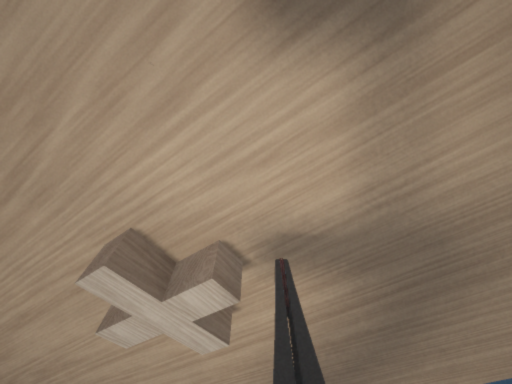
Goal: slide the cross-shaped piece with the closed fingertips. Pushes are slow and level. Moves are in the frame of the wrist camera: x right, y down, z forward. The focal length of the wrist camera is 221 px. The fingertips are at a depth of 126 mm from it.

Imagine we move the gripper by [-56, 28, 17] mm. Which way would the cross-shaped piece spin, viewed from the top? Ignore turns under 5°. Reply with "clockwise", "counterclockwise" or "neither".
neither
